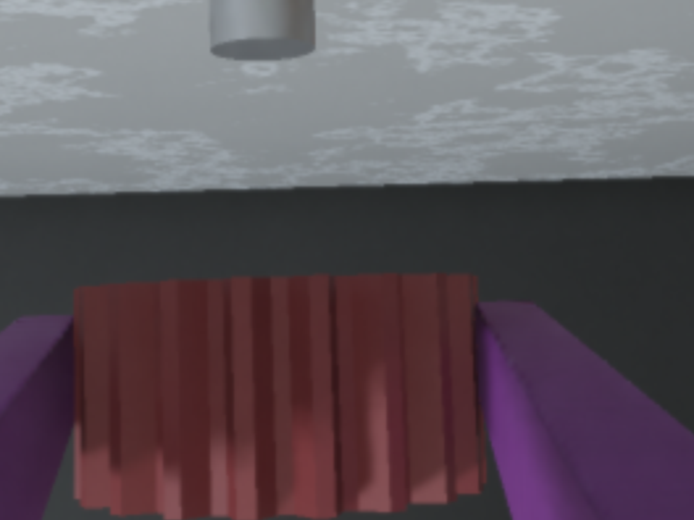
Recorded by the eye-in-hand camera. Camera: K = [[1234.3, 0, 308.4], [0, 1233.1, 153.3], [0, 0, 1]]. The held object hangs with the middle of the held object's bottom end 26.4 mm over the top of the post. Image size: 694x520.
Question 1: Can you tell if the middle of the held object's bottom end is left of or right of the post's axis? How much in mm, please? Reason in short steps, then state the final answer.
Leading end at (276, 283), post at (263, 49)
Gap along the axis ≈ 26.4 mm
Pushed straight on, it lands at (269, 49)
Its miss has a component of 6.7 px right
Scale that way ≈ 8.81 px/mm
Offset = 6.7 / 8.81 = 0.8 mm
Final answer: right, 0.8 mm
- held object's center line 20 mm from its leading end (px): (281, 467)
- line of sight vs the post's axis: 77°
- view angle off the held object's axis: 88°
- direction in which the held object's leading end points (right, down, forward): [-0.03, -0.99, 0.13]
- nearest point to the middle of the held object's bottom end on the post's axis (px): (269, 283)
